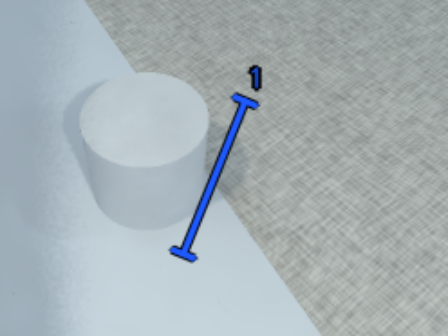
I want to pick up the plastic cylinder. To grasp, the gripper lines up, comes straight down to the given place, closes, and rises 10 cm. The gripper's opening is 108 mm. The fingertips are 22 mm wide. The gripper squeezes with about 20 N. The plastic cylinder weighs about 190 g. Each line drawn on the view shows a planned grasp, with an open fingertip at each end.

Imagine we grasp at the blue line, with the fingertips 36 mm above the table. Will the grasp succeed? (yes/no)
no
